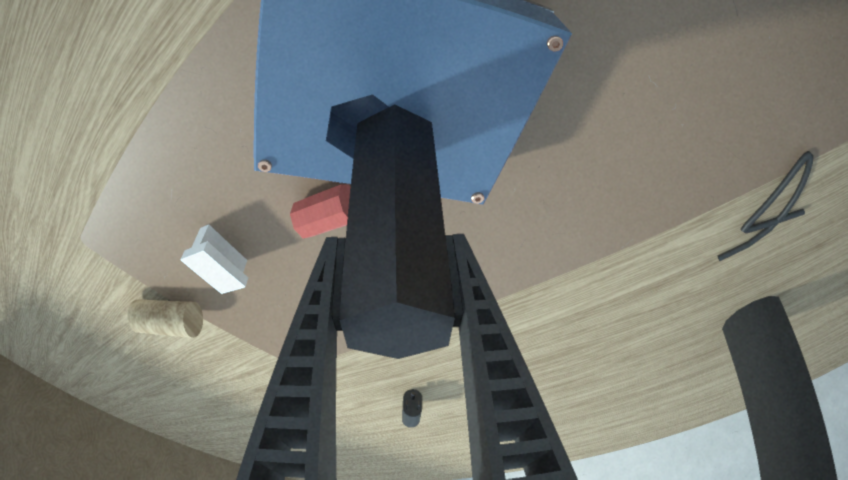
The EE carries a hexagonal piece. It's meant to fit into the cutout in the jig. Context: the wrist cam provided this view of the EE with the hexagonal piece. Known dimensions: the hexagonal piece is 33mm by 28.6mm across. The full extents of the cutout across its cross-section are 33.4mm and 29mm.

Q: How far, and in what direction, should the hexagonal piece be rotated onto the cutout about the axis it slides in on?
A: 13.5 degrees clockwise

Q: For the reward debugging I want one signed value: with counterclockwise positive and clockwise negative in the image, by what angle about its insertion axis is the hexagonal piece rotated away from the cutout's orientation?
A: 13.5°

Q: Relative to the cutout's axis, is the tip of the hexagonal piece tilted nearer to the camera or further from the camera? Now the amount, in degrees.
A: Nearer, 0.1°

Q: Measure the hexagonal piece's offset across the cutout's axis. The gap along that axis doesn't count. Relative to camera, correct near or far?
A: Near
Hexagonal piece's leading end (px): (394, 139)
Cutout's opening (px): (364, 129)
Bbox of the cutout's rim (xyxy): [326, 95, 403, 160]
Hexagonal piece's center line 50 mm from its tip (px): (395, 236)
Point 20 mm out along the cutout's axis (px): (362, 161)
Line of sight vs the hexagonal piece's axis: 36.5°
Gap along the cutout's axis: 2 mm
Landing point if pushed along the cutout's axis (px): (394, 136)
